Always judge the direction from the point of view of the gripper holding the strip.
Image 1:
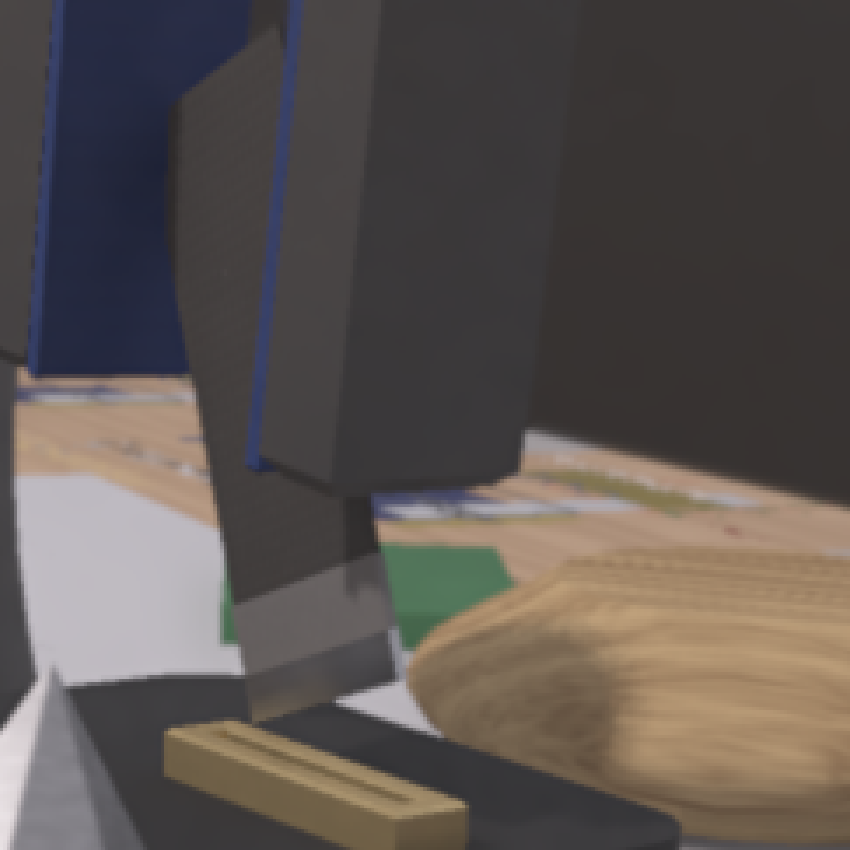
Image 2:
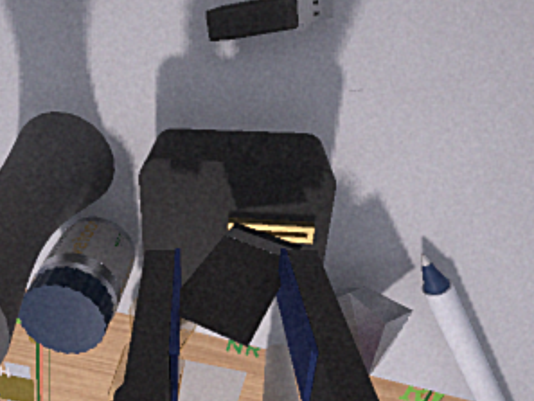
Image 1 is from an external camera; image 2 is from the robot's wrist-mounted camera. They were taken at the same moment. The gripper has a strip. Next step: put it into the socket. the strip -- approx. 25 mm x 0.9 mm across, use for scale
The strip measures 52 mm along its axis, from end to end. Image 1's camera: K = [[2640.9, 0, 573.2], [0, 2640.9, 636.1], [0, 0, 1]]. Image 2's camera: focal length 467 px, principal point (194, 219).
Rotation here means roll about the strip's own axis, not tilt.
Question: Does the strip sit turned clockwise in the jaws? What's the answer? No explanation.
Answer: Yes

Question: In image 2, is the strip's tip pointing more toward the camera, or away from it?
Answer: Away

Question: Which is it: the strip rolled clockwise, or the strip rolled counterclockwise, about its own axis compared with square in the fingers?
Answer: Clockwise
